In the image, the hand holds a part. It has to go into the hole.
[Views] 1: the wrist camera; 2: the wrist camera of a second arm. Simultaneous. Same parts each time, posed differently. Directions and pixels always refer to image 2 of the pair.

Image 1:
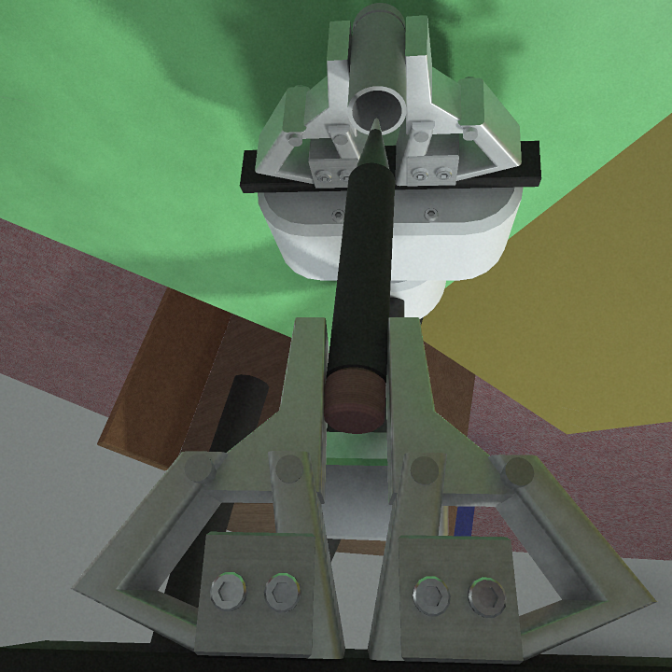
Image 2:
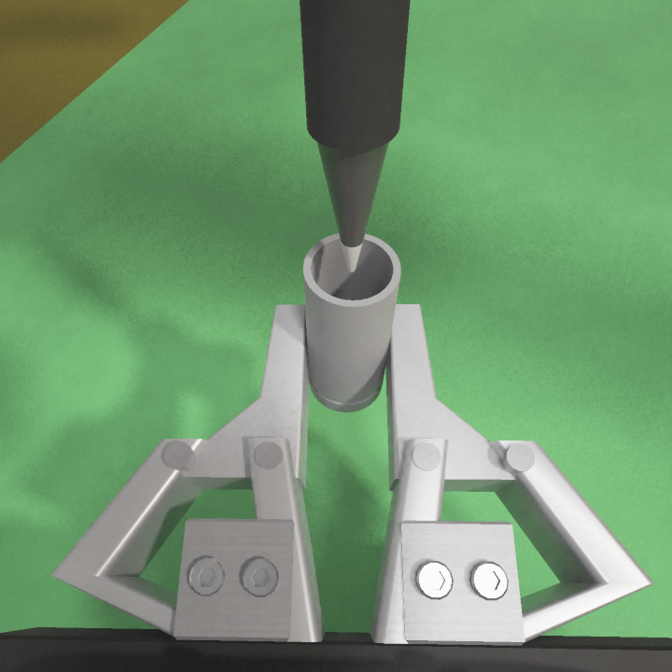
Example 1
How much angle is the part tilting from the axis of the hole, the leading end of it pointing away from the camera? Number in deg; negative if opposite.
-5
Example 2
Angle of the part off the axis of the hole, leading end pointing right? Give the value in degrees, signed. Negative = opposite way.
2

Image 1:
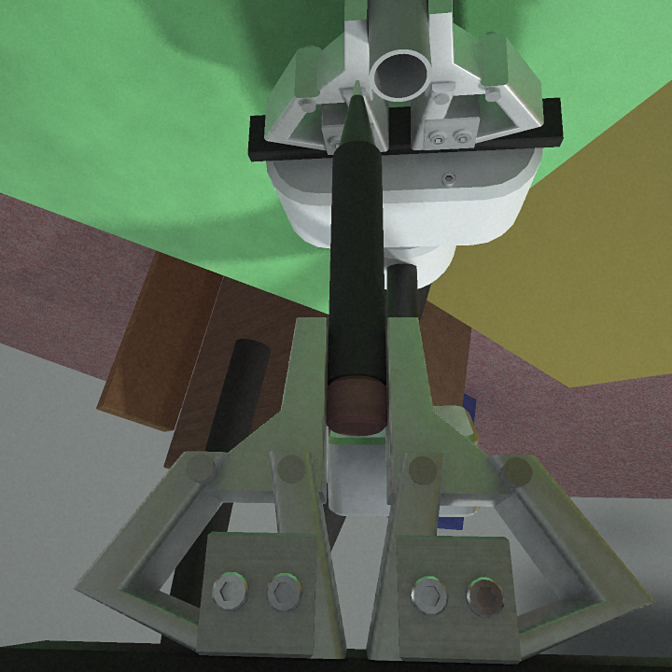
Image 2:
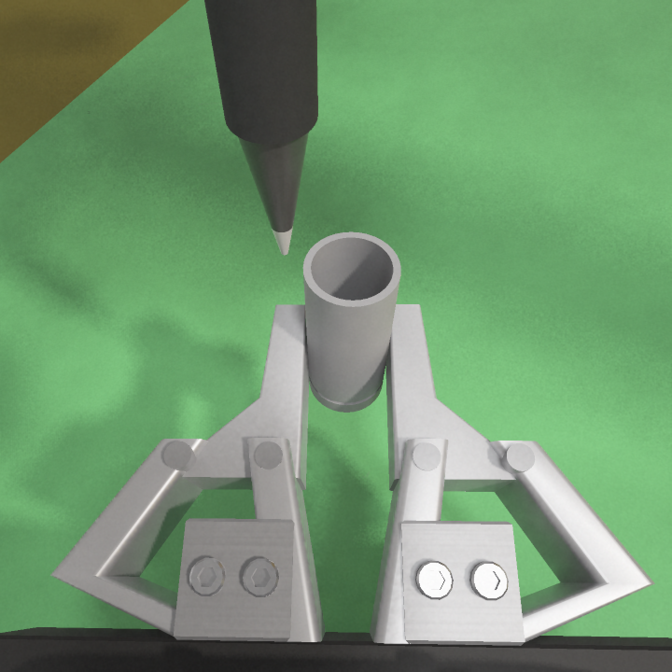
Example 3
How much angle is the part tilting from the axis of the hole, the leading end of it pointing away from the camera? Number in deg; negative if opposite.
0
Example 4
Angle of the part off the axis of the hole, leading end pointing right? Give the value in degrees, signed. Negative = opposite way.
0

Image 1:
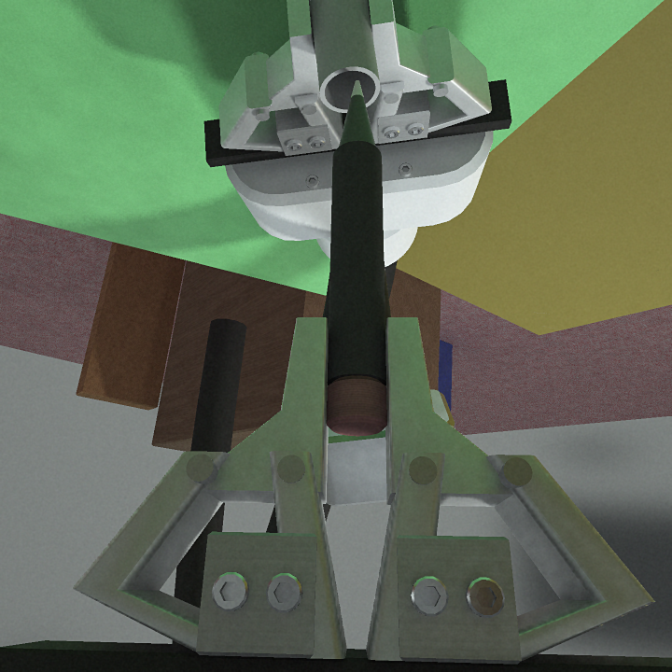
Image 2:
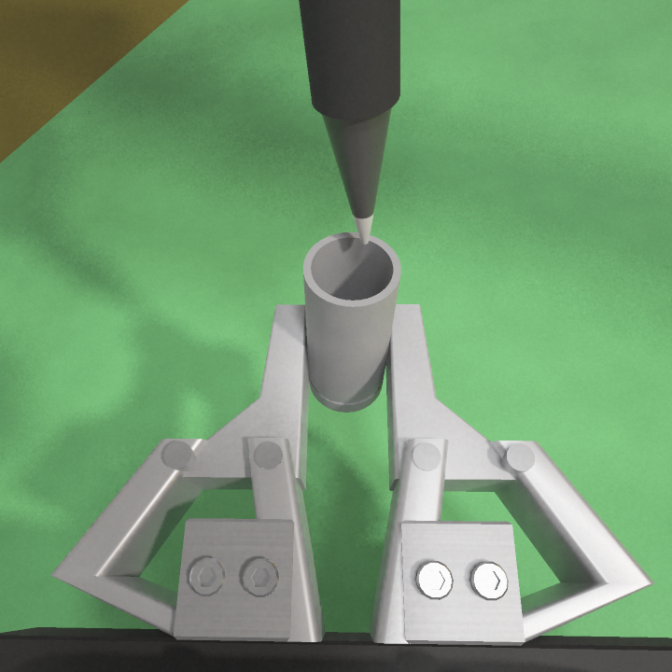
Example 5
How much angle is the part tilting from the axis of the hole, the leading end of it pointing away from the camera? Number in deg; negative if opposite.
-5
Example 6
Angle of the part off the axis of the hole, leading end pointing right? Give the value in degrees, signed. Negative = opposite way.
6

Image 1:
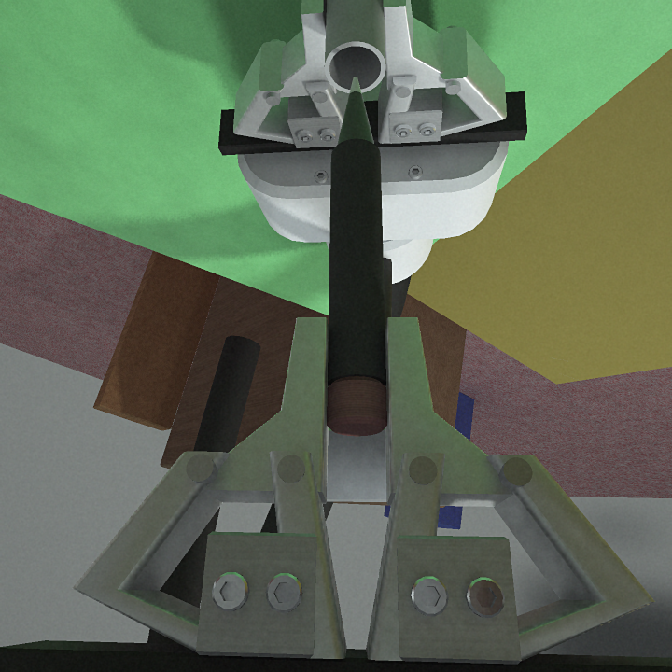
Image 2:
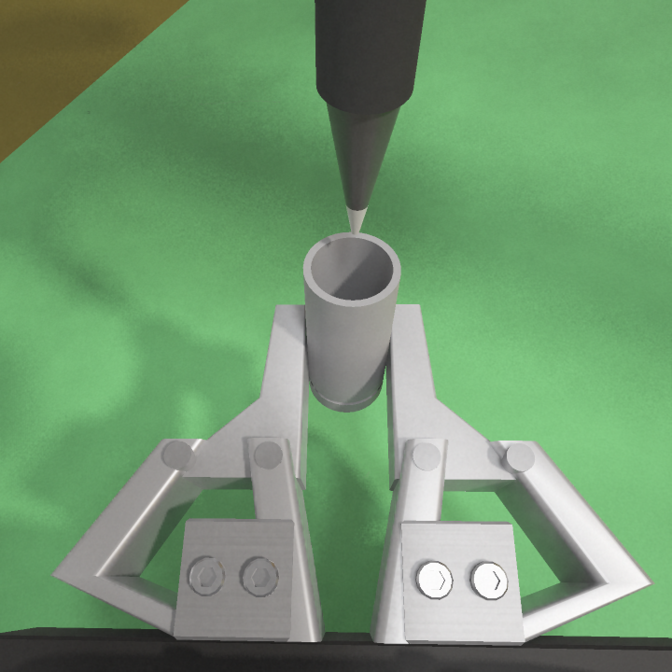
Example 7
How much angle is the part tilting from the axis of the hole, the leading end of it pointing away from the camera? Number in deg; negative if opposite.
1
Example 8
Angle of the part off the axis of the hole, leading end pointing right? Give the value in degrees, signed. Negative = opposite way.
0

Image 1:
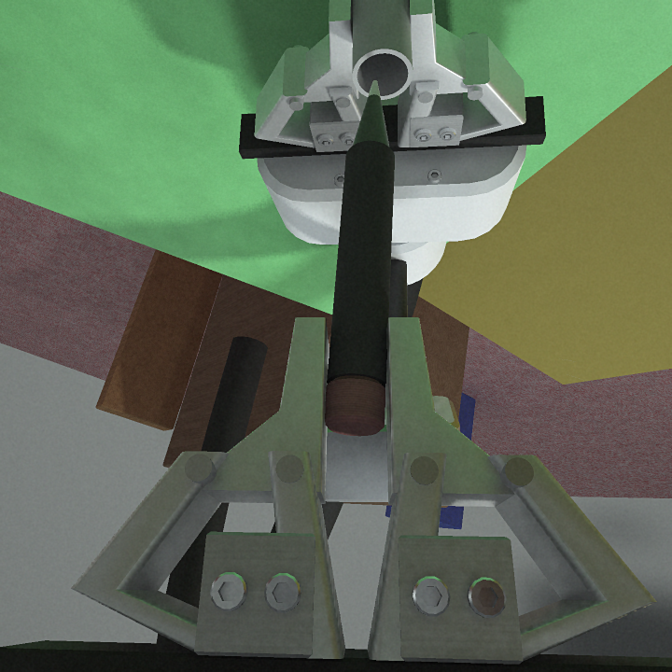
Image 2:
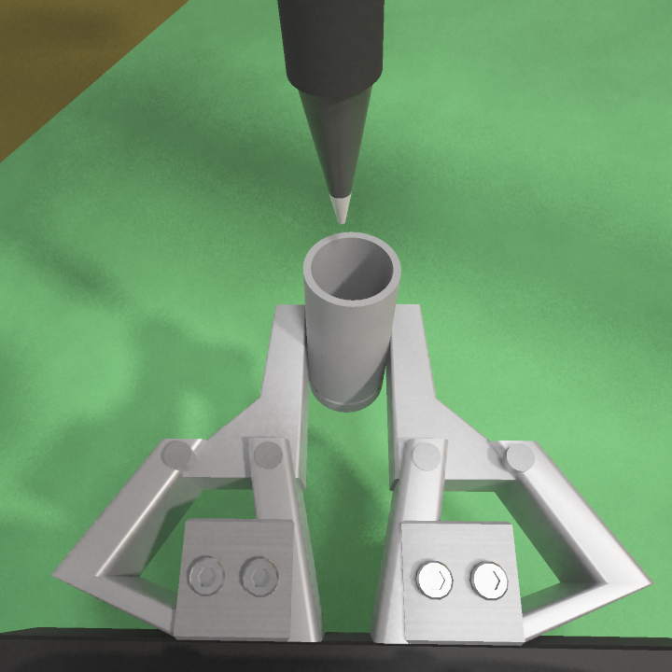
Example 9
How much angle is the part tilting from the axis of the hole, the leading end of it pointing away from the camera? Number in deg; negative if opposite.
0
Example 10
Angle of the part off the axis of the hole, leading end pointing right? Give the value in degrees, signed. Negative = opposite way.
3

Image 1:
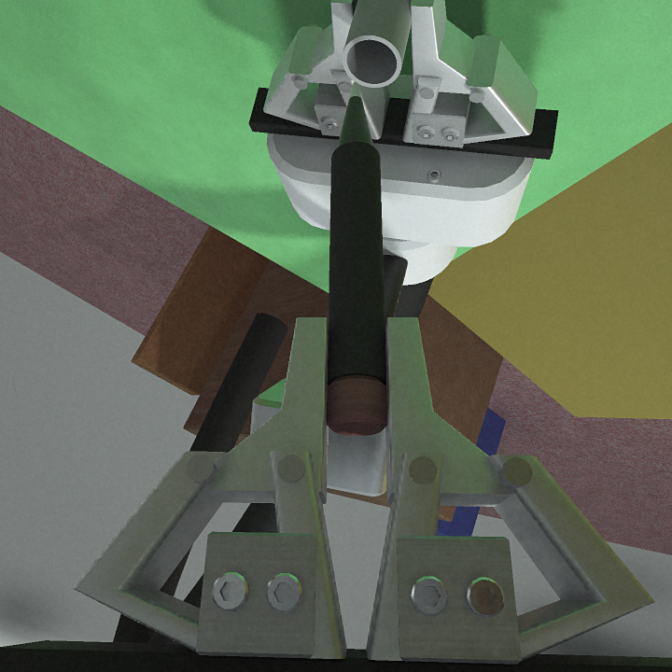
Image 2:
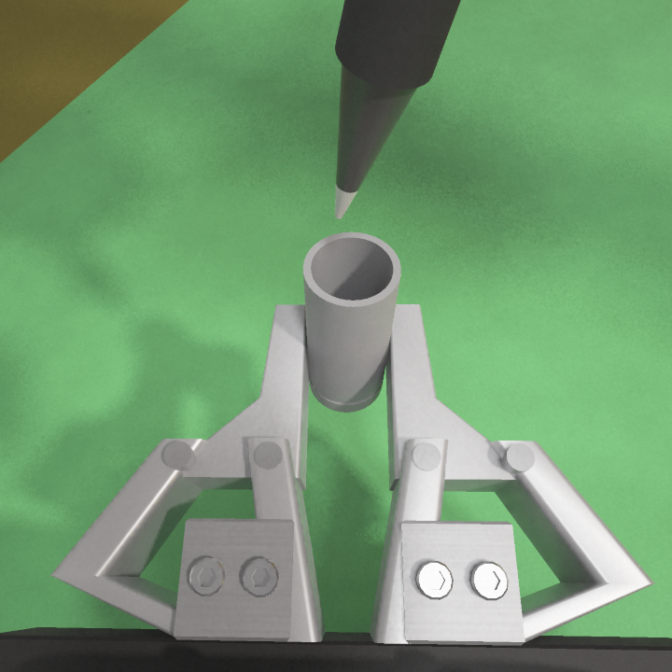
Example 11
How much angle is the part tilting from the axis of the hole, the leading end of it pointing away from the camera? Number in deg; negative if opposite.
0
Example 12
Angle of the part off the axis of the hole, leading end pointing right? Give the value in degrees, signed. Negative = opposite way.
-11
